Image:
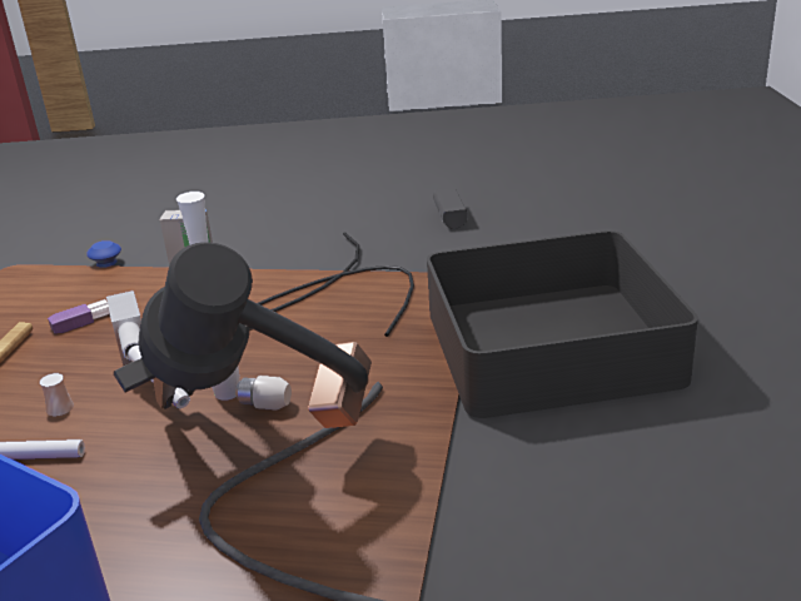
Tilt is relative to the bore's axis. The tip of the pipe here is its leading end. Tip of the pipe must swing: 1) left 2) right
2
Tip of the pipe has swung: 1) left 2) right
1
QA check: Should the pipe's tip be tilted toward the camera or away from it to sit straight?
The tip should be tilted 12.3° away from the camera.
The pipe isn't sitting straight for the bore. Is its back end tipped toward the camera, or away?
Away
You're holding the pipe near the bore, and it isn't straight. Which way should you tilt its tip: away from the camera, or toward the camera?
away
